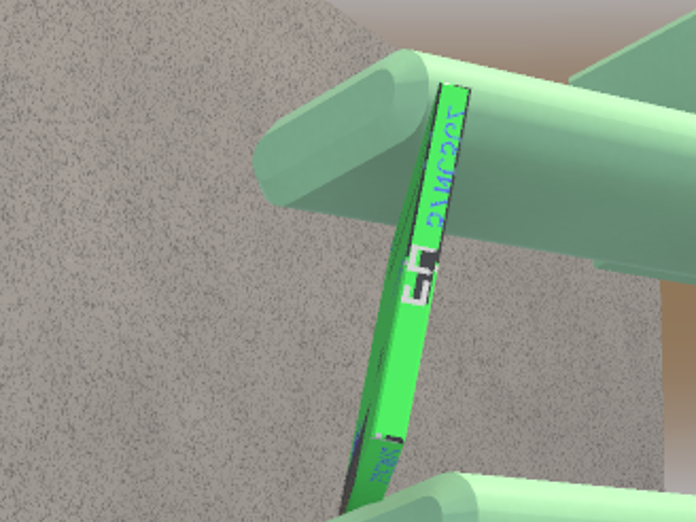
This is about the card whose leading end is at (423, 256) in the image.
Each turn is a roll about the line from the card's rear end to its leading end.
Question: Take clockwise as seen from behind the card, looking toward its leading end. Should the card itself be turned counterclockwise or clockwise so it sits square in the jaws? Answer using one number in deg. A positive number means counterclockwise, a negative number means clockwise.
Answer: -16.3
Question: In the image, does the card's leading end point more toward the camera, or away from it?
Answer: Toward
